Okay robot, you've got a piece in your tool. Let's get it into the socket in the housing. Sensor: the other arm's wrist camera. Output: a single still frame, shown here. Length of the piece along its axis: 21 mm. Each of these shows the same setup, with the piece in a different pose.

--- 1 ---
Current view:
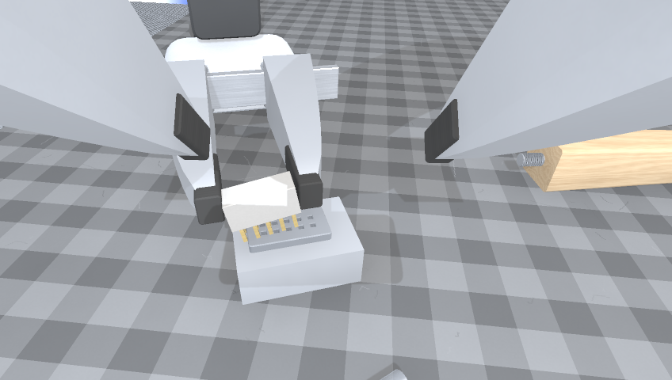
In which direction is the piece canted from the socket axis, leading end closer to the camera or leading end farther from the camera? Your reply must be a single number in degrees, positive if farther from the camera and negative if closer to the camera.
+0.6
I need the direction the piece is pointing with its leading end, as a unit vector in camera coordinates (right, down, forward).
[0.13, 0.77, 0.62]

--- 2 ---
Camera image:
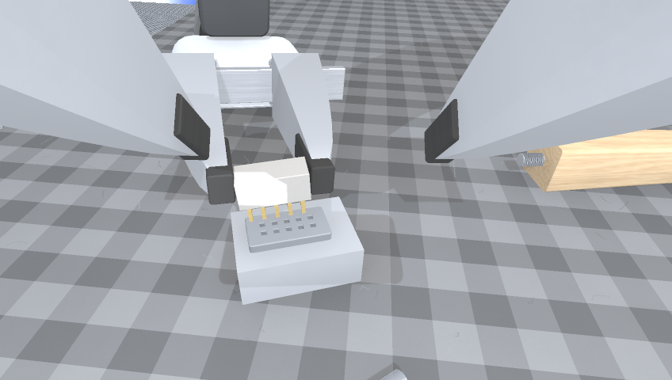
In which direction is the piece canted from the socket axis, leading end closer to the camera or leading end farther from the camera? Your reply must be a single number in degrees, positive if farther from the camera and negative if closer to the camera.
+3.5
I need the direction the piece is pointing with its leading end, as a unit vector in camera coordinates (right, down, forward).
[0.02, 0.76, 0.65]

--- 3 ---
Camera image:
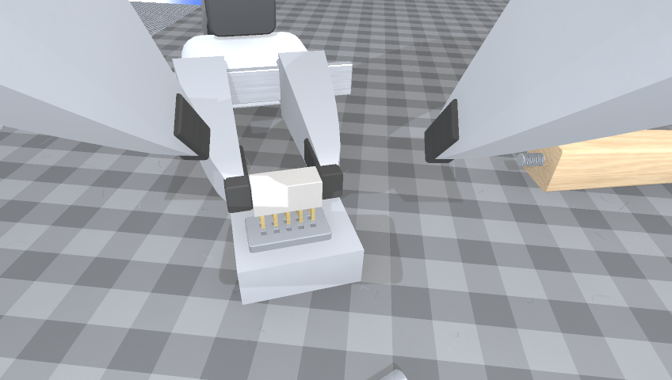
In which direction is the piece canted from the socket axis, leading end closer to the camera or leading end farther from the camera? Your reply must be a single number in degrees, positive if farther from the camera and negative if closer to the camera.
0.0
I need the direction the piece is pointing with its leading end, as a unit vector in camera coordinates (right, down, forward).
[-0.03, 0.80, 0.60]

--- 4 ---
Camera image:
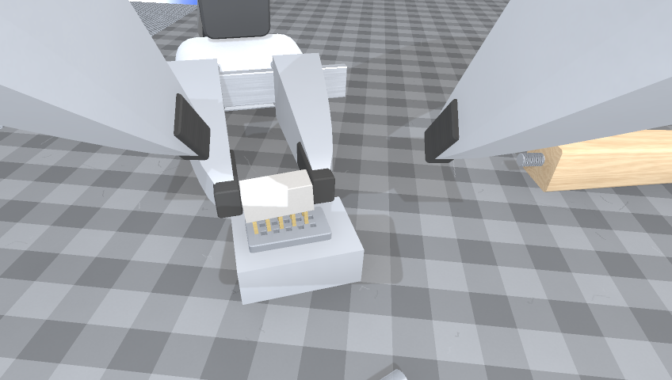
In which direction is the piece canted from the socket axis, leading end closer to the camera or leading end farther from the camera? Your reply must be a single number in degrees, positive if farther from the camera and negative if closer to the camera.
+0.4
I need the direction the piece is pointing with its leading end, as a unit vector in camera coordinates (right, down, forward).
[0.02, 0.79, 0.61]

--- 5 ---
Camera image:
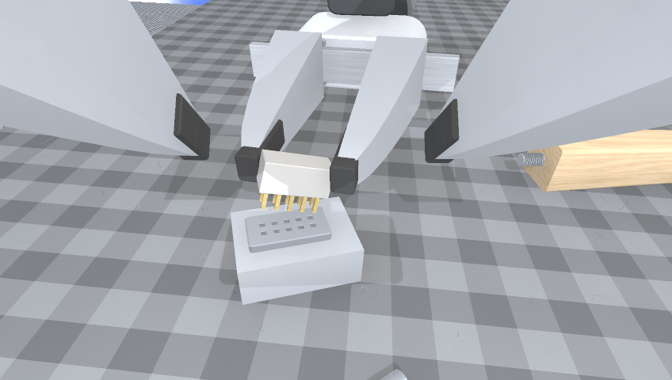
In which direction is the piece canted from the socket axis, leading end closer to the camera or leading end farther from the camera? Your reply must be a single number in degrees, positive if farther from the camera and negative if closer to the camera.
-6.9
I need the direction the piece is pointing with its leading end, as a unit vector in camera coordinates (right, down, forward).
[-0.26, 0.85, 0.45]

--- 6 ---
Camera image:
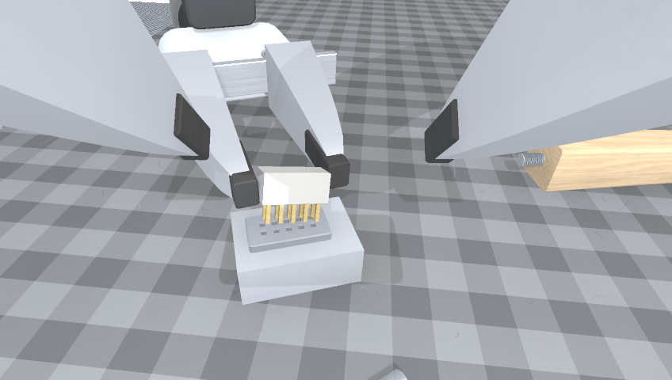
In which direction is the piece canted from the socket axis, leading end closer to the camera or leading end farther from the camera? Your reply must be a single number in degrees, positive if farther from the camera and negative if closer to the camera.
-20.9
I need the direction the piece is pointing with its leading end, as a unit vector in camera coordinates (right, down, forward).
[-0.10, 0.96, 0.26]

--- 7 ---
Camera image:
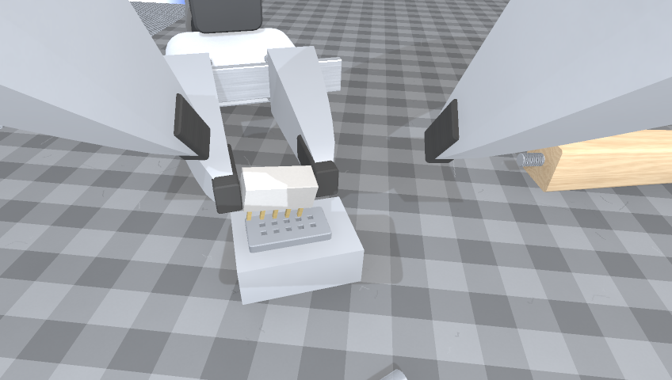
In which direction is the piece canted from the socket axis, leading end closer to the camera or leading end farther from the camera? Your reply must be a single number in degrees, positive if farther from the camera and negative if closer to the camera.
+12.1
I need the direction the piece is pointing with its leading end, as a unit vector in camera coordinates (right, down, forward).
[-0.24, 0.66, 0.71]
